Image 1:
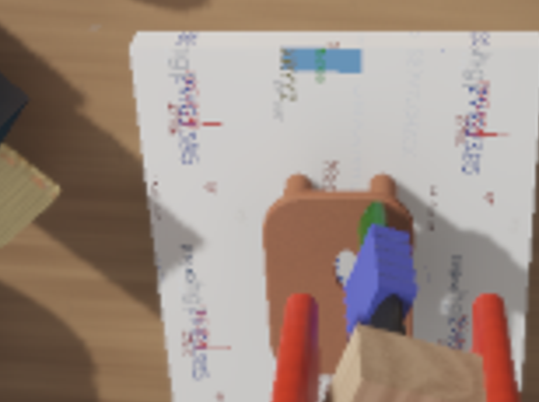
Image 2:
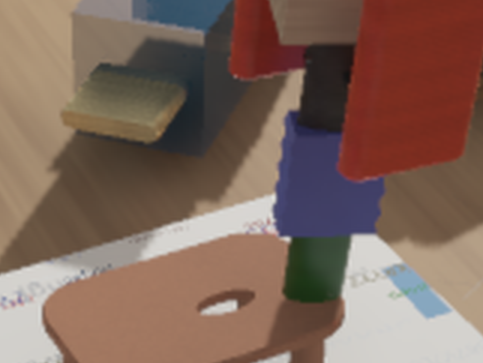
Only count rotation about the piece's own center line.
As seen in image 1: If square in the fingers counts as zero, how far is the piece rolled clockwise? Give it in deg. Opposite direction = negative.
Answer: 21
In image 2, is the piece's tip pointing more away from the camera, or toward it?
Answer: away
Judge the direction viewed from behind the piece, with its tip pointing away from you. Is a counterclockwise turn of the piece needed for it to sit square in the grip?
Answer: yes
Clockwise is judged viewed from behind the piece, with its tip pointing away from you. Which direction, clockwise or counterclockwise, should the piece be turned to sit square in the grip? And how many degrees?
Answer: counterclockwise, 21°
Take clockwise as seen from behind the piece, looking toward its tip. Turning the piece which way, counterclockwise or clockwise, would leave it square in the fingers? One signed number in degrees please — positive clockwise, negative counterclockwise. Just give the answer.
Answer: -21
